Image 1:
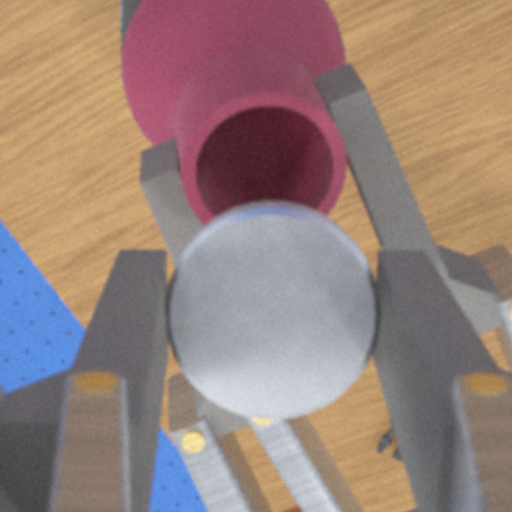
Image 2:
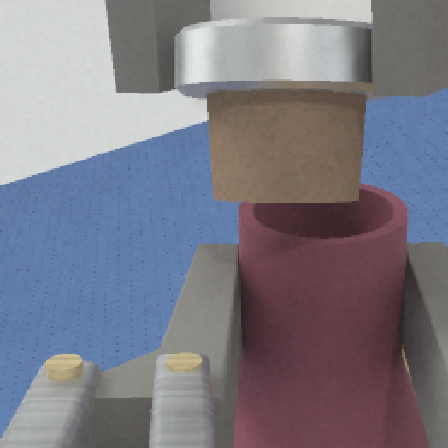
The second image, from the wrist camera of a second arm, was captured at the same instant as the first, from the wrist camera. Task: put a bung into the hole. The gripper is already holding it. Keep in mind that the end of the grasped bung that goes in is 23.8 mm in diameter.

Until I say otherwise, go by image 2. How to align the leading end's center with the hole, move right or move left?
Right
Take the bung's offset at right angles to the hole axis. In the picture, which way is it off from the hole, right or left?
left
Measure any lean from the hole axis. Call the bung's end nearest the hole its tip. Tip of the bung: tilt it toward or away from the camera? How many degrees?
Away, 19°
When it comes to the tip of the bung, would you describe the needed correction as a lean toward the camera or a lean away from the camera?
Away
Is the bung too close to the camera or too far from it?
Too close
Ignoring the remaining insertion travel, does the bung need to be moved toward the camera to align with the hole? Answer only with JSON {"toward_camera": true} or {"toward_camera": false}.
{"toward_camera": false}
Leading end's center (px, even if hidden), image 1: x=271, y=283
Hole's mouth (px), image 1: x=264, y=171
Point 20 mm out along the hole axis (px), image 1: x=280, y=222
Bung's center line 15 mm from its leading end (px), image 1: x=271, y=302
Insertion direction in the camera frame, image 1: [-0.09, -0.46, 0.89]
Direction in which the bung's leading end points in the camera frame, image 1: [0.04, -0.16, 0.99]
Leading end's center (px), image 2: x=286, y=199
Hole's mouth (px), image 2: x=323, y=209
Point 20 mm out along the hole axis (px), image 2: x=324, y=95
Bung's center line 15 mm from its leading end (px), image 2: x=286, y=99
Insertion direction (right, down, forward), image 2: [0.00, 0.92, 0.40]
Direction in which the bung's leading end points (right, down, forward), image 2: [0.00, 1.00, 0.08]
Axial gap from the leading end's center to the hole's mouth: 8.4 mm
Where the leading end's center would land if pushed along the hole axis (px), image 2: x=286, y=249
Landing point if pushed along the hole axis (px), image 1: x=265, y=261
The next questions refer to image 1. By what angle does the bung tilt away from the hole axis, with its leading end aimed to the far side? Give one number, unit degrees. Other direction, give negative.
19
